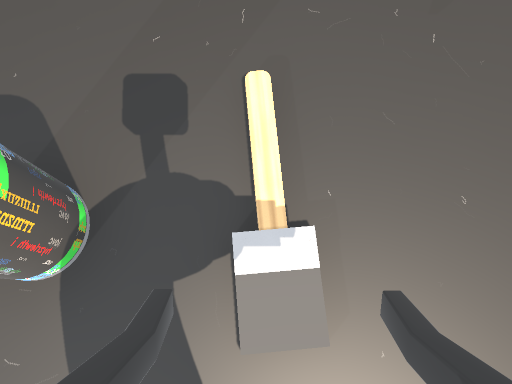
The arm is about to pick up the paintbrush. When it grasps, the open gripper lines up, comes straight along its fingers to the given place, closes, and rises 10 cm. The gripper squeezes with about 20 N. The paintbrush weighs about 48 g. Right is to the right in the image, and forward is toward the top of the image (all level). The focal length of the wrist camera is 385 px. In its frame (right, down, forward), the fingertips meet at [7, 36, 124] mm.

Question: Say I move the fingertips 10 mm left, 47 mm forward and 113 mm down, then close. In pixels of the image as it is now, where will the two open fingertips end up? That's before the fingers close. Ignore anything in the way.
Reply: [196, 225] and [302, 226]

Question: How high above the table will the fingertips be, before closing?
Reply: 8 mm

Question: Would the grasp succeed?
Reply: No
